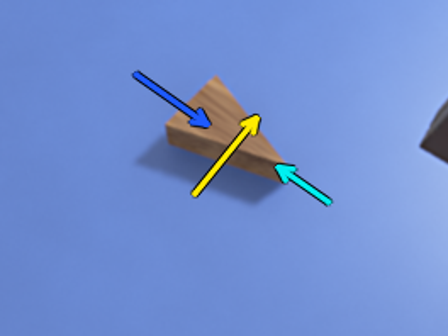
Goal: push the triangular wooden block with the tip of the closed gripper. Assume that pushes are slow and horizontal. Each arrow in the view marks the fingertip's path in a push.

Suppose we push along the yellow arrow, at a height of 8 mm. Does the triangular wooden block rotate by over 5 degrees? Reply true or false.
true
